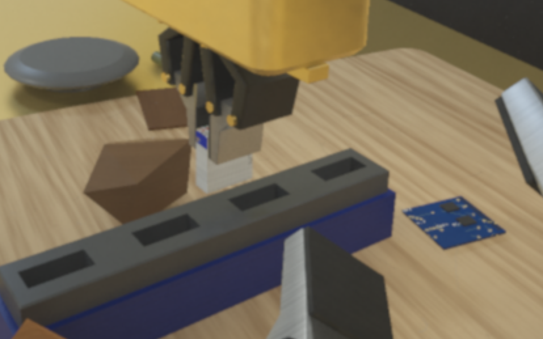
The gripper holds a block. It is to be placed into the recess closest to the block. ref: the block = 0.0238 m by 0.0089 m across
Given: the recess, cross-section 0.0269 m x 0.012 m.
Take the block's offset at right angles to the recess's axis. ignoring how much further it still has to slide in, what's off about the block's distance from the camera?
it's too close
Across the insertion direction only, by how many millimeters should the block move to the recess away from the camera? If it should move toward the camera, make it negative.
+5 mm
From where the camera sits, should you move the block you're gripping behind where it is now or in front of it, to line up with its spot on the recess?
Behind
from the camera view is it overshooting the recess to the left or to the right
to the left
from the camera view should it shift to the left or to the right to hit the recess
to the right
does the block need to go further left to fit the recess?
no
